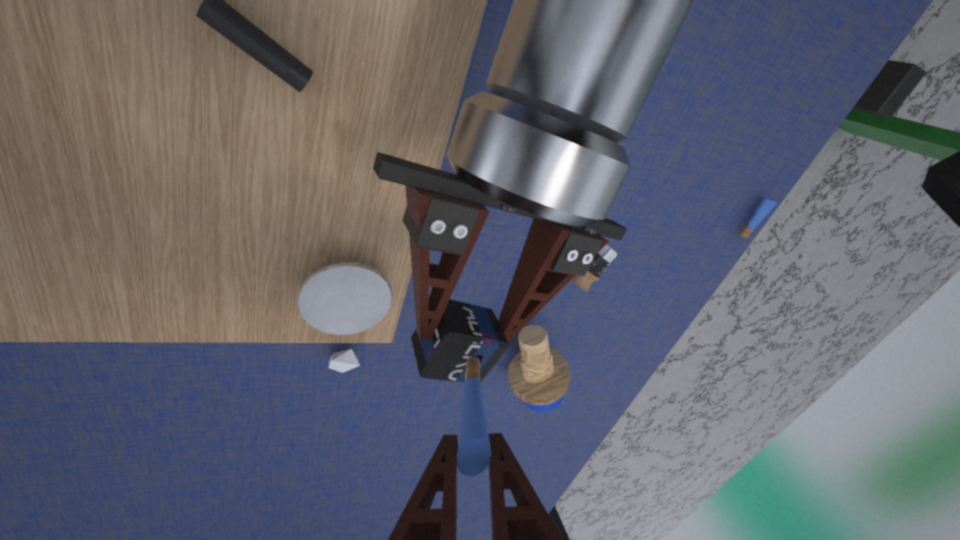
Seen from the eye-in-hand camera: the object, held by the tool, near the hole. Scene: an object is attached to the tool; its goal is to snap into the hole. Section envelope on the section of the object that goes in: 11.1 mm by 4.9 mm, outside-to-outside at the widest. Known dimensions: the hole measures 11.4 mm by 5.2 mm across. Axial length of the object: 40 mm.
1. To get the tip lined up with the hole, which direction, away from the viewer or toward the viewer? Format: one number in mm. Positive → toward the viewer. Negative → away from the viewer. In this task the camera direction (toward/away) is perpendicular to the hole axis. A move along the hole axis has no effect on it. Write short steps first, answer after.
Tip at (472, 366), hole at (473, 364)
Gap along the axis ≈ 4.7 mm
Pushed straight in, it lands at (468, 357)
Its miss has a component of 8.1 px toward the viewer
Scale that way ≈ 1.47 px/mm
Offset = 8.1 / 1.47 = 5.5 mm
Final answer: -5.5
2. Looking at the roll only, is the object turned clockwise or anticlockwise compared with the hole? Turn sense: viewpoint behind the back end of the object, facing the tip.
anticlockwise
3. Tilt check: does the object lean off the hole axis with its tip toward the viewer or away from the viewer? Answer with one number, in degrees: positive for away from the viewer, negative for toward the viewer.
14
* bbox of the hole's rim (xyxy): [464, 355, 483, 373]
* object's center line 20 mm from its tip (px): (472, 406)
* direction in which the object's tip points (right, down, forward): [-0.03, -0.47, 0.88]
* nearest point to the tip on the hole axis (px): (477, 373)
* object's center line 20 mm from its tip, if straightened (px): (488, 410)
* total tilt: 19°
